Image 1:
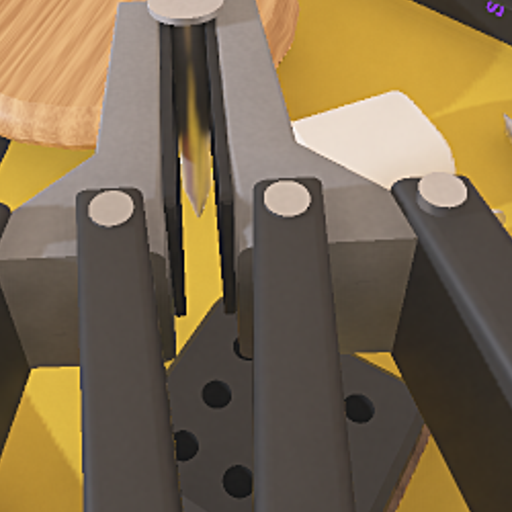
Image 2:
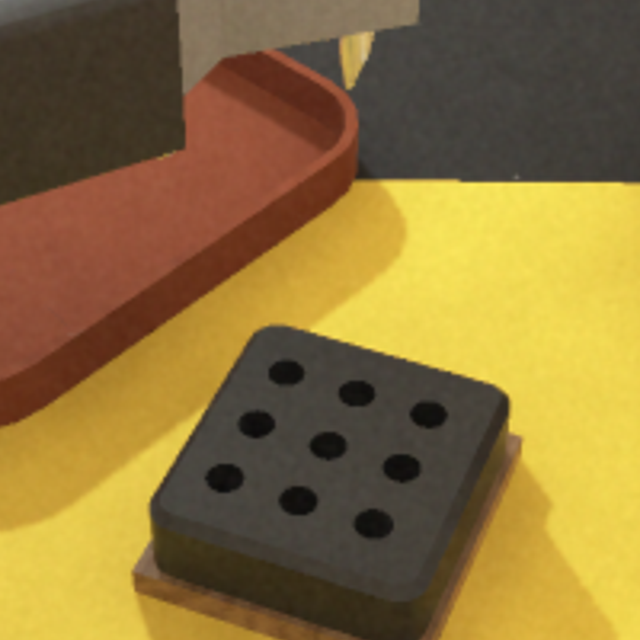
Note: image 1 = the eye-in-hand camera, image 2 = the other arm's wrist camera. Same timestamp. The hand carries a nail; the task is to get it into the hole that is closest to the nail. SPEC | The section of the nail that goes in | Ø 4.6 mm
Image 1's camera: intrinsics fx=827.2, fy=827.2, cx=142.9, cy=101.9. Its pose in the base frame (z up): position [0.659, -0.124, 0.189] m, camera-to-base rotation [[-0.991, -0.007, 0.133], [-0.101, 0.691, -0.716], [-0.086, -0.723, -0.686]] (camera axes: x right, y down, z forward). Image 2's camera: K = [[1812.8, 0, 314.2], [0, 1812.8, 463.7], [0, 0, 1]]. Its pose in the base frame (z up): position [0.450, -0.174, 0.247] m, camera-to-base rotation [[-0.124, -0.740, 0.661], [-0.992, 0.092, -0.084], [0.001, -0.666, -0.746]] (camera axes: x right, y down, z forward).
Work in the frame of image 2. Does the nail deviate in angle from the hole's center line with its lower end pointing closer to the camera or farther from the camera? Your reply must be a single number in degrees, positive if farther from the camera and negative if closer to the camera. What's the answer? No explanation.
-1.9

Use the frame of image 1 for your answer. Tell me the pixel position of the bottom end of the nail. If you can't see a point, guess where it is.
(199, 216)

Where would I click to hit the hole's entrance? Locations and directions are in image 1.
(216, 394)

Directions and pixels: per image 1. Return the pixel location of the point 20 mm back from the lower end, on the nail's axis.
(192, 116)

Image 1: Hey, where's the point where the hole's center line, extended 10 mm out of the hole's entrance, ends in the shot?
(215, 371)

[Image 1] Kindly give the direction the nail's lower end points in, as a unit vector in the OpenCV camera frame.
[0.08, 0.81, 0.58]

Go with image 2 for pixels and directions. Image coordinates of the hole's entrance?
(356, 393)

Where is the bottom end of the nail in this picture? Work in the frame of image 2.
(347, 88)

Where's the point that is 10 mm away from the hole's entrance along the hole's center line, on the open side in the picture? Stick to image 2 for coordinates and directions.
(358, 352)

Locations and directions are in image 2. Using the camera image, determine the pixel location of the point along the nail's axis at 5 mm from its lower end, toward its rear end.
(352, 60)

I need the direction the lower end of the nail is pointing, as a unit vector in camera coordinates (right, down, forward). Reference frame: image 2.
[-0.13, 0.68, 0.72]

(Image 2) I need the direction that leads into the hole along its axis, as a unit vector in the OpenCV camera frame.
[0.00, 0.67, 0.75]

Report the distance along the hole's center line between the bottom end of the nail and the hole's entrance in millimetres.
64 mm

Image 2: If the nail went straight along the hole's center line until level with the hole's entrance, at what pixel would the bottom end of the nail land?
(342, 390)

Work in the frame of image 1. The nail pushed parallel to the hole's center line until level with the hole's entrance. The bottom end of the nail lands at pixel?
(211, 404)

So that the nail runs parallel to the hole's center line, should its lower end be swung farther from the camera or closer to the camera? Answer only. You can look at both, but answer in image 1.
farther
